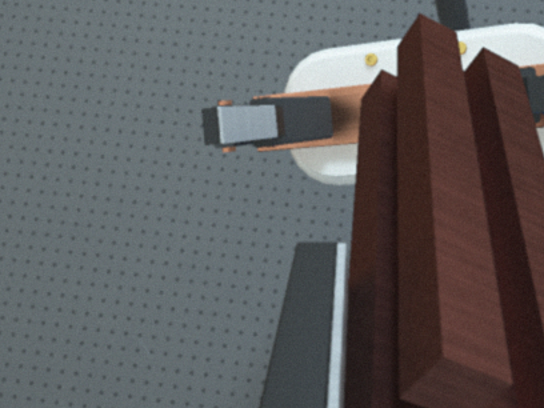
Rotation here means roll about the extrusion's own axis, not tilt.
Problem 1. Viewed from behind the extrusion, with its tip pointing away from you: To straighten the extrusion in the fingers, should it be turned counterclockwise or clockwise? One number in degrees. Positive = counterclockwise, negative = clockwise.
30

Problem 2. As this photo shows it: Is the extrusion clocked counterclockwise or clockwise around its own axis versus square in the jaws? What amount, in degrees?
30 degrees clockwise
